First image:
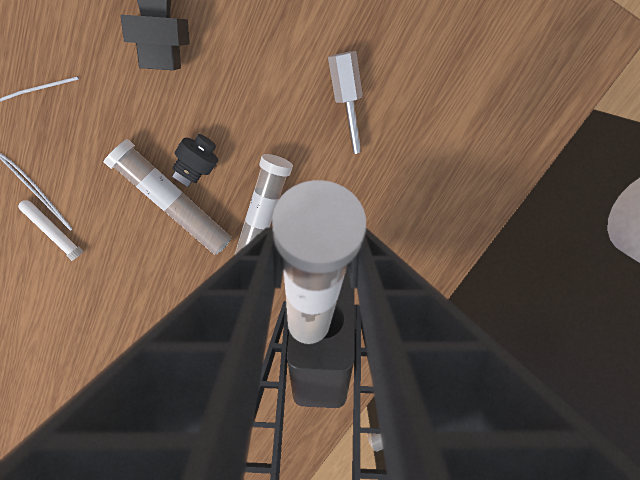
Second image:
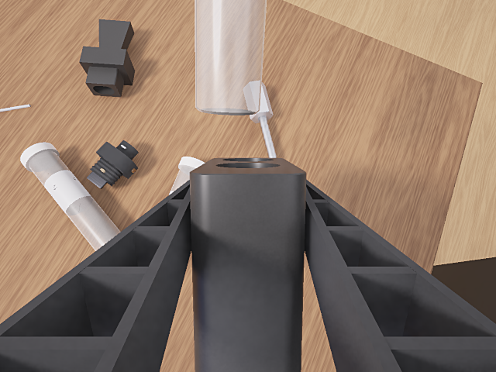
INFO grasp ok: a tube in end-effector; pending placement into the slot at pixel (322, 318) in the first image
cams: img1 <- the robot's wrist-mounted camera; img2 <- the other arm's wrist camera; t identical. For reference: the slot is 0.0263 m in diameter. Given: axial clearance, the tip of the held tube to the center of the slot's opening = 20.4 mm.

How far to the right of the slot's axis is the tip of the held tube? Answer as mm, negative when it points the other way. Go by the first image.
-8.0

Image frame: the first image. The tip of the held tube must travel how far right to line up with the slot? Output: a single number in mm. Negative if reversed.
+8.0

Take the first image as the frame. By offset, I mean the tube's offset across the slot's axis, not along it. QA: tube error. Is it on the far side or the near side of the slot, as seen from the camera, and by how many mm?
Near side, 12.8 mm

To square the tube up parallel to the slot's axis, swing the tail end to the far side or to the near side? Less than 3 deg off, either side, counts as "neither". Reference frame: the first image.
far side

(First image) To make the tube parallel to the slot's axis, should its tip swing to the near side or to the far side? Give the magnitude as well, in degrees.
near side, 11 deg
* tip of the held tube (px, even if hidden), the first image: [308, 323]
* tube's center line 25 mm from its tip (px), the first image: [310, 310]
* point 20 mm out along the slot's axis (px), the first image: [323, 302]
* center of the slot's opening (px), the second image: [248, 165]
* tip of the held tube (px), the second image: [227, 111]
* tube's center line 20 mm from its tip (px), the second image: [229, 51]
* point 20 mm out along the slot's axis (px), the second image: [248, 115]
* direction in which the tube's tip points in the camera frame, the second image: [-0.05, 0.94, 0.33]
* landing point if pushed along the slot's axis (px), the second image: [228, 168]
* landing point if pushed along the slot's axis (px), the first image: [309, 338]

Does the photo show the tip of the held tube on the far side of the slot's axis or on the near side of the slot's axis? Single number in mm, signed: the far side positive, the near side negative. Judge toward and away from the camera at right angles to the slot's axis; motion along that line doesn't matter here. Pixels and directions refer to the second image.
-13.0

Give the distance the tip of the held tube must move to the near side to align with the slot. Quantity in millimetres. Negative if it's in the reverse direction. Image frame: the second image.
-13.0
